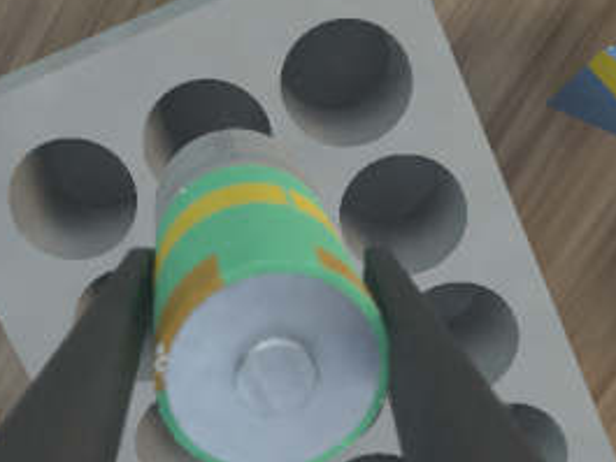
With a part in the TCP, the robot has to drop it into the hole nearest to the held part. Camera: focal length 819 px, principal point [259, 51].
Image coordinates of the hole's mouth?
[207, 142]

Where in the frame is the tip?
[232, 202]

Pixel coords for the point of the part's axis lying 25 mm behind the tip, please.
[249, 269]

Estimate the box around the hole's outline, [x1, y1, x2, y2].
[142, 78, 273, 204]

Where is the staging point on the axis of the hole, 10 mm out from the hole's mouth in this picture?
[204, 156]

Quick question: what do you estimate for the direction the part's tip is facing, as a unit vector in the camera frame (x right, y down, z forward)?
[-0.12, -0.19, 0.97]

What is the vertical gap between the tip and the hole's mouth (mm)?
42.0

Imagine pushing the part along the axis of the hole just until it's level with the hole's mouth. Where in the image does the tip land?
[239, 133]

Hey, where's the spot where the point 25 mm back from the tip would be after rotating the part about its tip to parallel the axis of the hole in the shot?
[227, 268]

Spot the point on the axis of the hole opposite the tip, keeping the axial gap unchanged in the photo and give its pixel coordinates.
[192, 214]

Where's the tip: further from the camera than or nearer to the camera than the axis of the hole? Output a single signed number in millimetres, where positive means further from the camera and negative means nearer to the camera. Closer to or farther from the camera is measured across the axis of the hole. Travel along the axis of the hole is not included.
-3.1

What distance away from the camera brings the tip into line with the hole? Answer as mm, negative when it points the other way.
3.1

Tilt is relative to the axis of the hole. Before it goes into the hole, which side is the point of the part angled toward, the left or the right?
It's angled toward the left.

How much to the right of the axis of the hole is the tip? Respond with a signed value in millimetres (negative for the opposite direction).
6.4

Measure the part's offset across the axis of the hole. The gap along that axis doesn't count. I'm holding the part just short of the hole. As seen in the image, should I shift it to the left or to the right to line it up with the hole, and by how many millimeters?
To the left, 6.4 mm

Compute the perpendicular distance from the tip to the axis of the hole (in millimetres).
7.1
